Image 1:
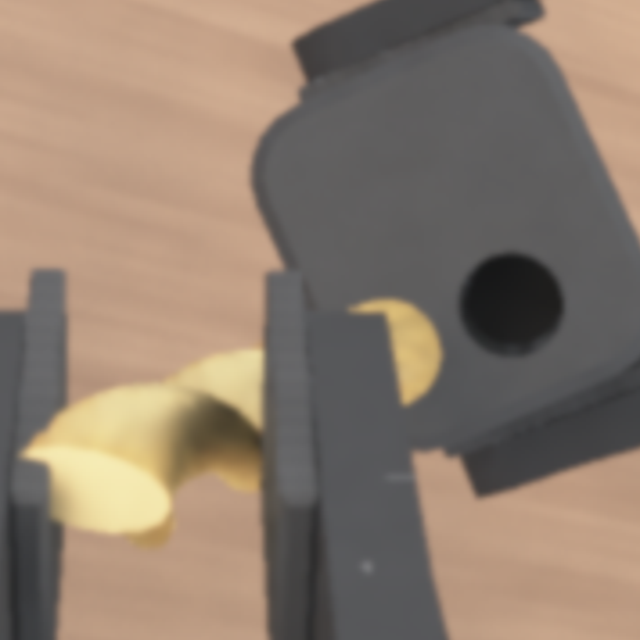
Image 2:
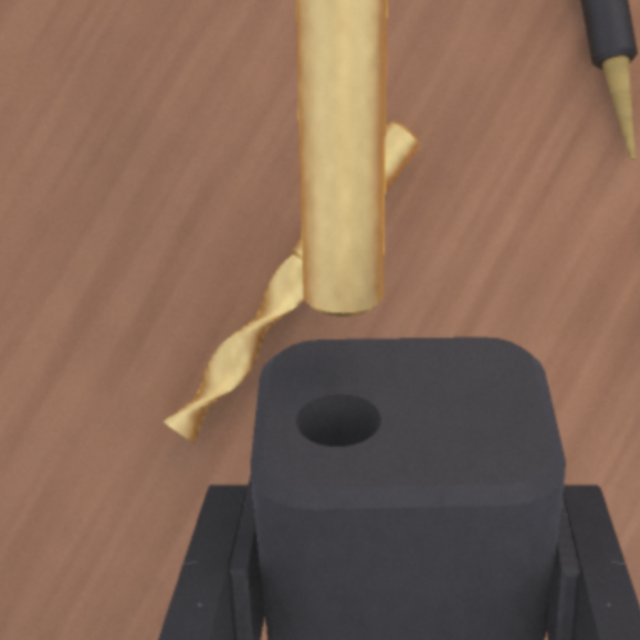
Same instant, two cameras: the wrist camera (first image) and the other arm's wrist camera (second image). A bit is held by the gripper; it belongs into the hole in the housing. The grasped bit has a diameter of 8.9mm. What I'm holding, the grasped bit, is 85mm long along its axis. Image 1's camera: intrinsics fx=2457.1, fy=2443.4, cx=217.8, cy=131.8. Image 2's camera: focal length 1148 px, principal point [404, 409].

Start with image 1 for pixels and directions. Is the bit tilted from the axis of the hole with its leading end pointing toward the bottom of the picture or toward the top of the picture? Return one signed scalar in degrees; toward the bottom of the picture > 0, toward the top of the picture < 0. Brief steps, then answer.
Leading end at [389, 352]
50 mm back along its center line: [248, 415]
If it were straight, that would be at [337, 394]
The difference has a component of 23.1 px toward the bottom of the picture
At about 15.49 px/mm, that's 23.1 / 15.49 = 1.5 mm
Its tail end leans asin(1.5 / 50) = 2° that way, so its leading end points toward the top of the picture
Final answer: -2
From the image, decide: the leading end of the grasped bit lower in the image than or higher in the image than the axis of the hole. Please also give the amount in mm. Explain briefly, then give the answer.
Leading end at [389, 352], hole at [510, 304]
Gap along the axis ≈ 8.2 mm
Pushed straight in, it lands at [395, 347]
Its miss has a component of 42.9 px toward the bottom of the picture
Scale that way ≈ 11.4 px/mm
Offset = 42.9 / 11.4 = 3.8 mm
Final answer: 3.8 mm lower
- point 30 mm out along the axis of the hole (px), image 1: [504, 318]
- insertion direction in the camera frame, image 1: [0.14, 0.04, 0.99]
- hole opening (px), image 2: [338, 419]
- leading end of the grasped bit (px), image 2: [343, 302]
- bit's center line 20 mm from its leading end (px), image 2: [342, 125]
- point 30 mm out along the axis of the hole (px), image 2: [329, 164]
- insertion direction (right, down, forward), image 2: [-0.01, 0.79, 0.61]
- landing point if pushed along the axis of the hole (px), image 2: [345, 362]
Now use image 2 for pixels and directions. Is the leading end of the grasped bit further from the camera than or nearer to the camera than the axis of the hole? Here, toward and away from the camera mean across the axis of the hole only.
further
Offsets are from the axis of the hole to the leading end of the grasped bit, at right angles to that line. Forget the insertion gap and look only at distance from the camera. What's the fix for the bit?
Move it toward the camera.
